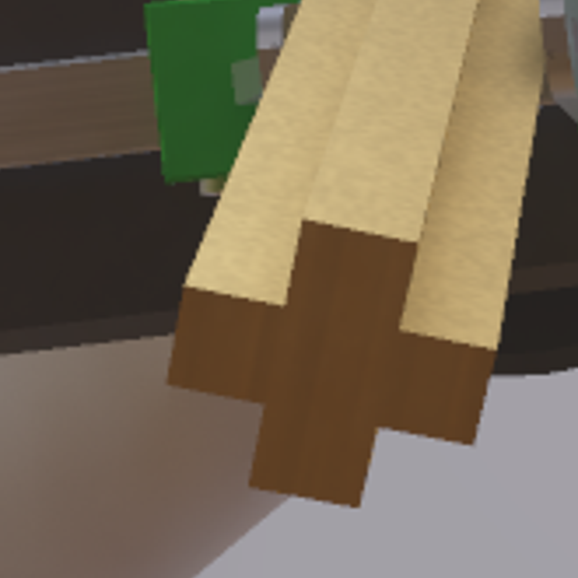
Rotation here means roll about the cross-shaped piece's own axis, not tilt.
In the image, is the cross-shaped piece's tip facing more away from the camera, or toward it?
Toward
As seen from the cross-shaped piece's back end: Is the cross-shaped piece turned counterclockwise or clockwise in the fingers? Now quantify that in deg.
20° counterclockwise
